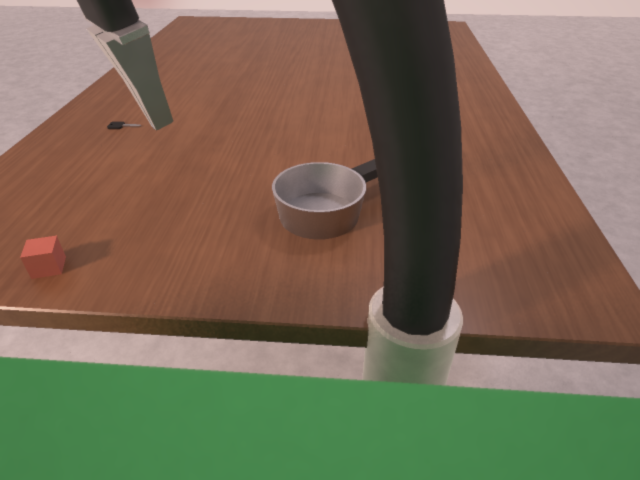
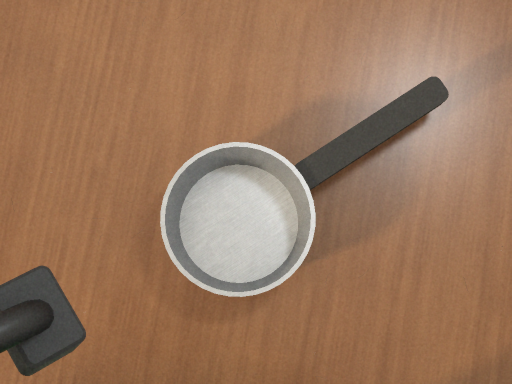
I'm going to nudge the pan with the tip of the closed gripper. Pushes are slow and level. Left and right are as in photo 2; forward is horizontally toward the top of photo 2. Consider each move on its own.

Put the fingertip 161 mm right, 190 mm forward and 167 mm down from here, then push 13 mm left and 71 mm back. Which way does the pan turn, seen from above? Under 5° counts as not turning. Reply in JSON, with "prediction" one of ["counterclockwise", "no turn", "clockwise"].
{"prediction": "counterclockwise"}

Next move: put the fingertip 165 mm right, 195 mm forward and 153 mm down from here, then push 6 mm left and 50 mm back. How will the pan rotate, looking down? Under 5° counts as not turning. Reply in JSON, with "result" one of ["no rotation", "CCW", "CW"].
{"result": "no rotation"}

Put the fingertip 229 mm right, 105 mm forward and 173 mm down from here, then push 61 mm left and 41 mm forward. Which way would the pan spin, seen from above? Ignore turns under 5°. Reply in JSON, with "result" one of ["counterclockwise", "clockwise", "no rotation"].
{"result": "counterclockwise"}

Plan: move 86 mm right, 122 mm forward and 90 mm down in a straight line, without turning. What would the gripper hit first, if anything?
Nothing

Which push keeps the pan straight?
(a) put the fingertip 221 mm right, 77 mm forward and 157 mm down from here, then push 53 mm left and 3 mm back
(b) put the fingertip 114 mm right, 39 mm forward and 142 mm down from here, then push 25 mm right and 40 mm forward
(b)
